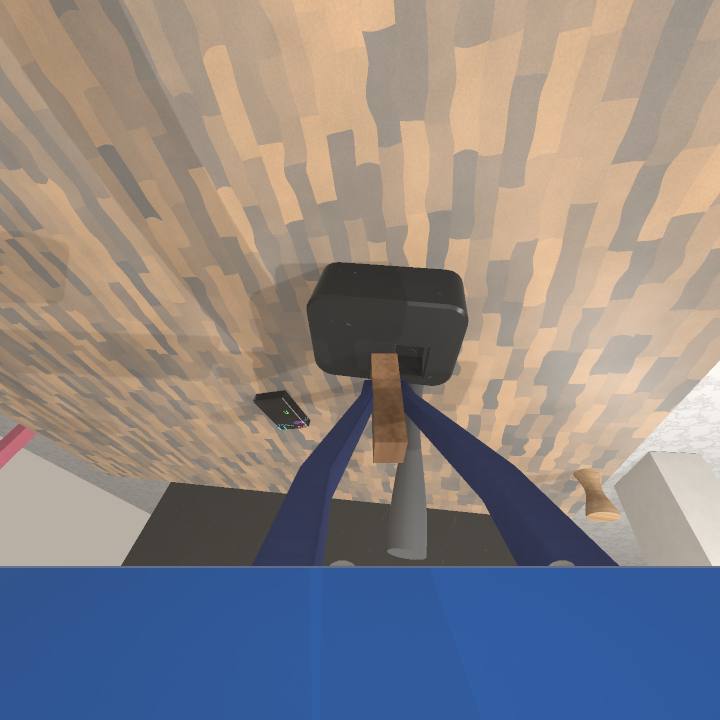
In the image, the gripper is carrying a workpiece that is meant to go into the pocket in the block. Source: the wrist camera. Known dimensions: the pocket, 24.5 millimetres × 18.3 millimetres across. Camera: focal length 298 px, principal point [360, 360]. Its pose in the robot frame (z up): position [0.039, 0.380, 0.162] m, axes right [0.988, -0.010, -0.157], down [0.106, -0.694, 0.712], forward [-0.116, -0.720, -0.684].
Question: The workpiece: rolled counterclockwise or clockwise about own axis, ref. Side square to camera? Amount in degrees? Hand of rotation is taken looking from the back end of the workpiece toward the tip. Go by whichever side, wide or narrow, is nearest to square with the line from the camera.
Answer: 6 degrees clockwise
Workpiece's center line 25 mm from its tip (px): [385, 398]
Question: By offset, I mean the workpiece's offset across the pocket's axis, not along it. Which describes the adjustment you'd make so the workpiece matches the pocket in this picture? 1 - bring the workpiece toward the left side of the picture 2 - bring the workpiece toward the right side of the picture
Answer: 2
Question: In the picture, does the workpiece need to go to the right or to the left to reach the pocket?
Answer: It needs to go to the right.
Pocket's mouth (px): [409, 362]
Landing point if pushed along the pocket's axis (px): [383, 364]
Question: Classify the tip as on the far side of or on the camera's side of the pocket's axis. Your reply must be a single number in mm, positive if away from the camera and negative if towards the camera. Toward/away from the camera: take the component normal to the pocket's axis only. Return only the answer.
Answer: 3.8
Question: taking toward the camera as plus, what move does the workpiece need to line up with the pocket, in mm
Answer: +3.8 mm
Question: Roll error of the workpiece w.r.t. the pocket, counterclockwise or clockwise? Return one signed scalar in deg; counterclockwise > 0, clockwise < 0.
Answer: -1
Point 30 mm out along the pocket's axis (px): [407, 402]
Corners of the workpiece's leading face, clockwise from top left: [371, 353], [397, 353], [394, 376], [370, 376]
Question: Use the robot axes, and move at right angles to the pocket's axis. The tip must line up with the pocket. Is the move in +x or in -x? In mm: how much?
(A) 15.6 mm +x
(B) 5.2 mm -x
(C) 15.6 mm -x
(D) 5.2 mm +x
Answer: A
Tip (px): [383, 365]
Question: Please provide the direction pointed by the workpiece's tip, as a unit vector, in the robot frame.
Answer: [-0.16, 0.01, -0.99]
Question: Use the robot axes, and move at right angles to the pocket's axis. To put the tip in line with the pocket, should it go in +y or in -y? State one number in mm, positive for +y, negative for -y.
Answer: 3.9
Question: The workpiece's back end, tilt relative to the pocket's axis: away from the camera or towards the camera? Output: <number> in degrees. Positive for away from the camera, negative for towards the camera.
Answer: 0
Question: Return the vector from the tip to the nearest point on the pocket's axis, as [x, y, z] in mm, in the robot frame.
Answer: [15.6, 3.9, 0.0]
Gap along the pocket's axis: 1.4 mm
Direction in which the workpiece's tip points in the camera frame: [0.00, -0.73, 0.69]
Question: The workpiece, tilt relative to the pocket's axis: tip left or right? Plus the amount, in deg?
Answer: 9 degrees left
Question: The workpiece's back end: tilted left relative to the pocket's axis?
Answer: No
